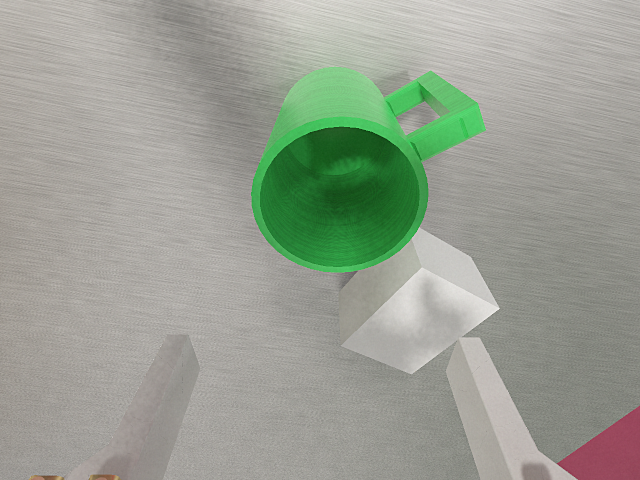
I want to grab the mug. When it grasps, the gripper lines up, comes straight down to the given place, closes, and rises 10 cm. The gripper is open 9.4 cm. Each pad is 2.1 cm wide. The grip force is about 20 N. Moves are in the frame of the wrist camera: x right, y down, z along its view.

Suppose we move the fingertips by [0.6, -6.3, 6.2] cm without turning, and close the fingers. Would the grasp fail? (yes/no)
no
